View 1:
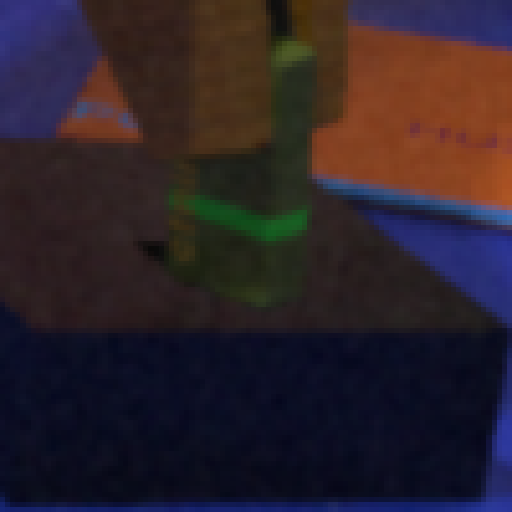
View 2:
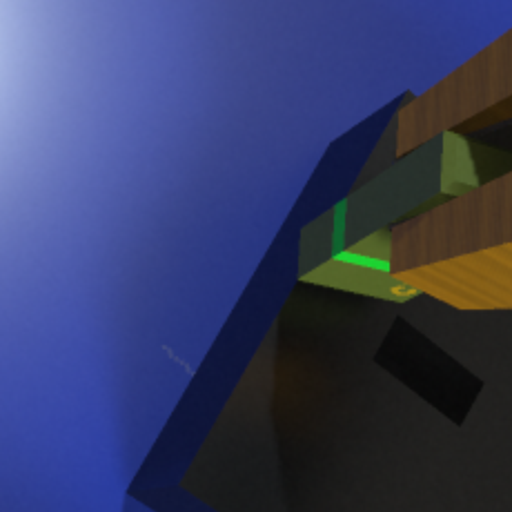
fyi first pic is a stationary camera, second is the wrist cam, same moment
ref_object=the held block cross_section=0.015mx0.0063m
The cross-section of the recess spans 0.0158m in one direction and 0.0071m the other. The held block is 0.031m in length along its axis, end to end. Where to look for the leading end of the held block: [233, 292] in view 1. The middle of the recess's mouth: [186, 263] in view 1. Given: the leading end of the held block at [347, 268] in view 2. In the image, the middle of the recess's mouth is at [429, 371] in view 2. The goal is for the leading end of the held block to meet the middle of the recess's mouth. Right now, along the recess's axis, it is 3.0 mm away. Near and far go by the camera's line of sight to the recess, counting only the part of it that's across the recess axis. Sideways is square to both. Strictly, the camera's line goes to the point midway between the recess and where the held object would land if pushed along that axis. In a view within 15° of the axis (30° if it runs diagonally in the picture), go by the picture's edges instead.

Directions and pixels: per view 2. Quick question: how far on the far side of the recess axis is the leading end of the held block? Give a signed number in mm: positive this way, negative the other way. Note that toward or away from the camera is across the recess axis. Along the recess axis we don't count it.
-9.2

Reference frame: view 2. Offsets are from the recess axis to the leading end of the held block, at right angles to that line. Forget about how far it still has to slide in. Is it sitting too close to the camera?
Yes

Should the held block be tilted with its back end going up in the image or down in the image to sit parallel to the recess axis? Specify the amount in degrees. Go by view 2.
4 degrees down

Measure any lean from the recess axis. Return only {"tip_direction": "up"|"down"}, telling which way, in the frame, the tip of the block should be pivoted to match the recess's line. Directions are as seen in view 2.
{"tip_direction": "up"}

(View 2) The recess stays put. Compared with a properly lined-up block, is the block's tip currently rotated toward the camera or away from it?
The tip is rotated 5° toward the camera.

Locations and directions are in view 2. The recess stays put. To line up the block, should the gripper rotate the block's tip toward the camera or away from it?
Rotate the tip 5° away from the camera.

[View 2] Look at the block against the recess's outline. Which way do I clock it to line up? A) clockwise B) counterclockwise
A

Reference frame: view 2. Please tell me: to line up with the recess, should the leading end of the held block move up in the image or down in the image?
down

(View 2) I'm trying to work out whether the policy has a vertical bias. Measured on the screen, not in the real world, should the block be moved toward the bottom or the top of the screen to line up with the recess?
Bottom
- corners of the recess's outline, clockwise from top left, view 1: [132, 241], [187, 241], [242, 286], [186, 286]
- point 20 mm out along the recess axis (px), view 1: [212, 101]
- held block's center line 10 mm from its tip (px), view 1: [238, 209]
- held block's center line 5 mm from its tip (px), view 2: [369, 256]
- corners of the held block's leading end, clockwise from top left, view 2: [303, 241], [393, 262], [391, 295], [300, 275]
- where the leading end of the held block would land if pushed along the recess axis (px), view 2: [336, 274]
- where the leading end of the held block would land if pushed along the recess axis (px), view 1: [229, 317]
